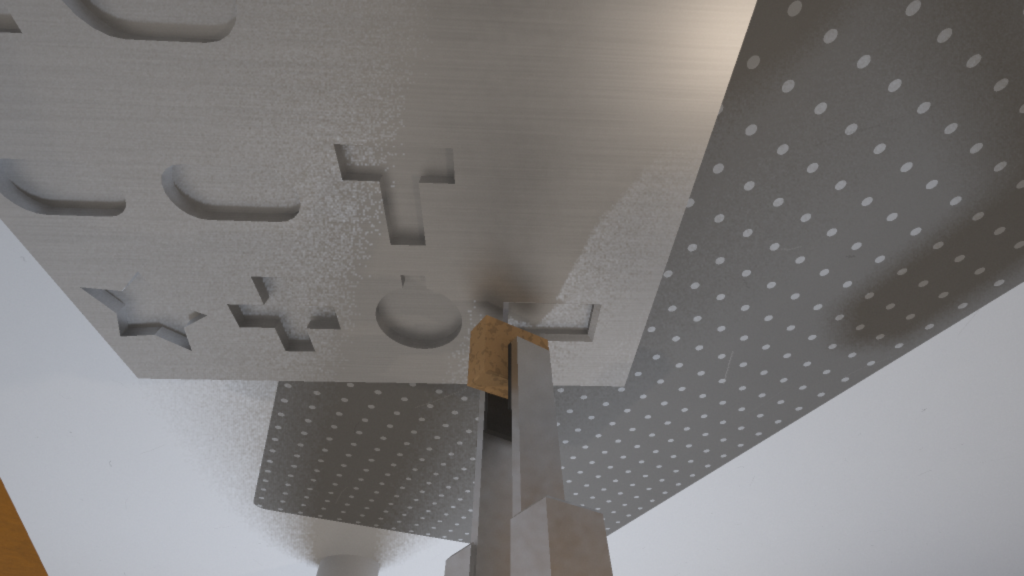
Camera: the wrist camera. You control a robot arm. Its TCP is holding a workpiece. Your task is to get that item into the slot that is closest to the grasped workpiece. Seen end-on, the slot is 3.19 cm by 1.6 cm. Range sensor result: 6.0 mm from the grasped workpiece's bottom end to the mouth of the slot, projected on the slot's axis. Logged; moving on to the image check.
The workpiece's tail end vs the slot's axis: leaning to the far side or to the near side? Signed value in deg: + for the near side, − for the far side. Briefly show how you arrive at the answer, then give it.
Leading end at [509, 334]
10 mm back along its center line: [510, 357]
If it were straight, that would be at [510, 355]
The difference has a component of 1.9 px to the far side
At about 1.9 px/mm, that's 1.9 / 1.9 = 1.0 mm
Its tail end leans asin(1.0 / 10) = 6° that way, so its leading end points to the near side
=> -6
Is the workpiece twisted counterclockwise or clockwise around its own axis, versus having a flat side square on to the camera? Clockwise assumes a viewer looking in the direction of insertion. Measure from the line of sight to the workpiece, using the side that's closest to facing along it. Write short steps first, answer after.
Across its leading end, its midline runs from [479, 322] to [538, 346]
Square to the camera, that would run from [474, 335] to [545, 334]
So it's rolled about 34° clockwise
=> clockwise
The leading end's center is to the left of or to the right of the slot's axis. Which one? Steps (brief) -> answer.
Leading end at [509, 334], slot at [550, 322]
Gap along the axis ≈ 6.0 mm
Pushed straight in, it lands at [509, 323]
Its miss has a component of 40.2 px left
Scale that way ≈ 2.64 px/mm
Offset = 40.2 / 2.64 = 15.2 mm
=> left
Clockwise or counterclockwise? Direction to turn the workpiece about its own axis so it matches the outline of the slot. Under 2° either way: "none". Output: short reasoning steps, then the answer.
Across its leading end, its midline runs from [479, 322] to [538, 346]
Matched to the slot, that would run from [474, 334] to [544, 335]
So it's rolled about 31° clockwise
=> counterclockwise
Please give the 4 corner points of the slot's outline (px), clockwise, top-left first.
[508, 306], [595, 308], [588, 338], [507, 336]
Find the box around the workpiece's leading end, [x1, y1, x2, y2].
[472, 314, 546, 352]
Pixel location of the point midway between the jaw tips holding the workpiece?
[514, 360]
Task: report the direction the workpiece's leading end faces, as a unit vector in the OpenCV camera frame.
[-0.02, -0.71, 0.70]
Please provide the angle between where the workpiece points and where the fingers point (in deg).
6
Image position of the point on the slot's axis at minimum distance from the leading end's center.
[551, 334]
